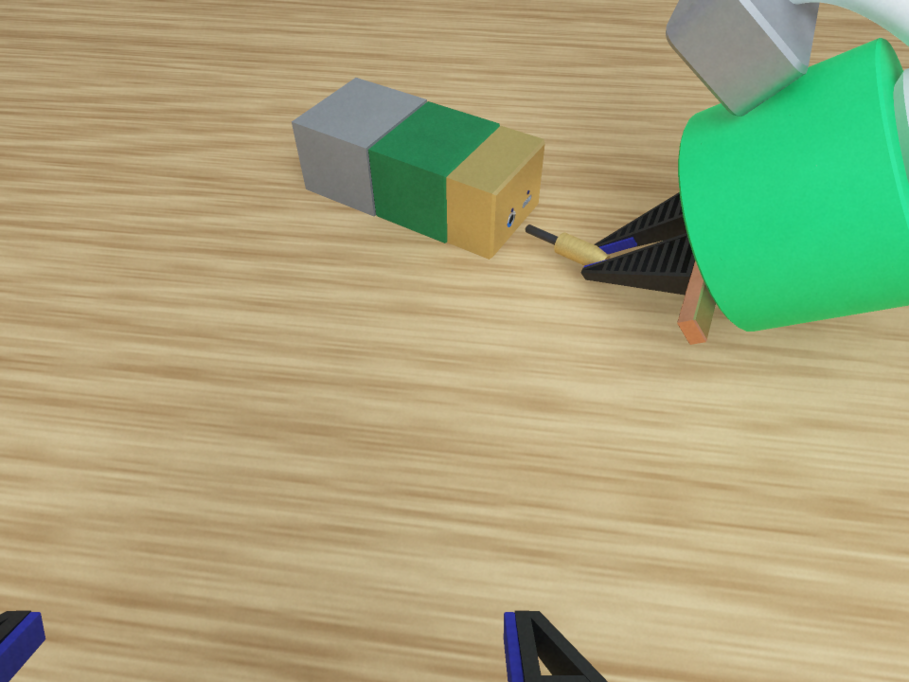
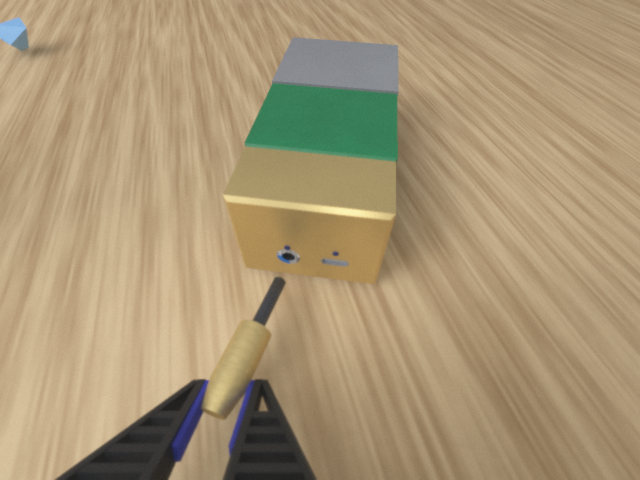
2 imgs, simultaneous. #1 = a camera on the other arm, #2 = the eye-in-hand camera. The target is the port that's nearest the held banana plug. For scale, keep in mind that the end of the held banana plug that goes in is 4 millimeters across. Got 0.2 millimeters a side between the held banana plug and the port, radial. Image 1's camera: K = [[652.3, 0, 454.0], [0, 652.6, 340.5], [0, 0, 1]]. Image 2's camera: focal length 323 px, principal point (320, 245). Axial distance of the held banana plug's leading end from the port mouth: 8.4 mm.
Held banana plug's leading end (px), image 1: (527, 228)
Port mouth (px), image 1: (511, 219)
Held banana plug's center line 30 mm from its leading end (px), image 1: (584, 253)
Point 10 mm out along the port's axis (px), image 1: (531, 226)
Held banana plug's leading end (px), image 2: (280, 279)
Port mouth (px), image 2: (288, 256)
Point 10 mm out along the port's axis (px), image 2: (282, 282)
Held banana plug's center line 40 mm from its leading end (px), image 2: (214, 411)
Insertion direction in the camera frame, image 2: [0.14, -0.79, 0.60]
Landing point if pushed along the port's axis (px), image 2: (286, 257)
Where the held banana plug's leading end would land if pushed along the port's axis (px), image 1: (510, 221)
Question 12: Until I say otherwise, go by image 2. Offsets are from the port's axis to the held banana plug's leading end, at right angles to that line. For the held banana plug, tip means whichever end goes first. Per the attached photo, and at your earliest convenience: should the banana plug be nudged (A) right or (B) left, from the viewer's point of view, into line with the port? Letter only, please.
A
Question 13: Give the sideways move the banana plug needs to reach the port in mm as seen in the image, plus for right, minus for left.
+1 mm
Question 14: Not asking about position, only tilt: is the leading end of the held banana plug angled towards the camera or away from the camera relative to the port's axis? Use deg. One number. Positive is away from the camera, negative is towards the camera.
3
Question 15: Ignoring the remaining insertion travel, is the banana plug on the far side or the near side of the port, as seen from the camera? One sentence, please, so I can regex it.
It is on the far side.
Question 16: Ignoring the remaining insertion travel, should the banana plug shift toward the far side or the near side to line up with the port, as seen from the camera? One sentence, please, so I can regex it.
It should shift toward the near side.
